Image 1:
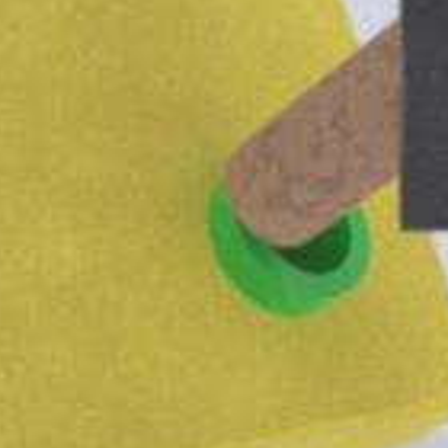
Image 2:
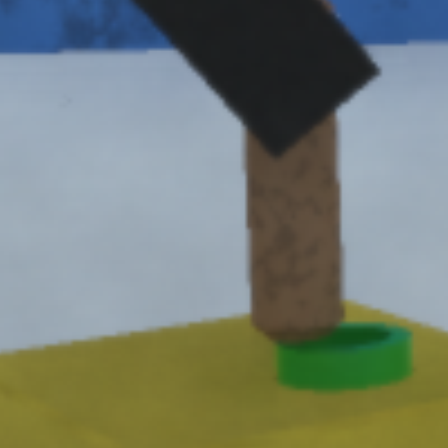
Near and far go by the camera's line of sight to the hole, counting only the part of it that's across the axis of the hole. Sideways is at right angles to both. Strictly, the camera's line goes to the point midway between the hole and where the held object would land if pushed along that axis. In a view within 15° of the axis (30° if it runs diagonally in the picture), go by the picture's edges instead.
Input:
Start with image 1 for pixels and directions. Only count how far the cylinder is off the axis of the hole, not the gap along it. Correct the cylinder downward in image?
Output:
Yes
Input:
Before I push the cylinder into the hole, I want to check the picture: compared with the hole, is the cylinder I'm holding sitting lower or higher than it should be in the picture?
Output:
higher
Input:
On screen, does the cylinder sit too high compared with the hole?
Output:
Yes
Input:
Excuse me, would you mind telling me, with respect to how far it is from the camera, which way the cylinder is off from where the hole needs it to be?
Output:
Too near the camera
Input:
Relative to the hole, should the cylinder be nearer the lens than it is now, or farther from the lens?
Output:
Farther
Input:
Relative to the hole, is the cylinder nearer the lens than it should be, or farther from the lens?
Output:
Nearer
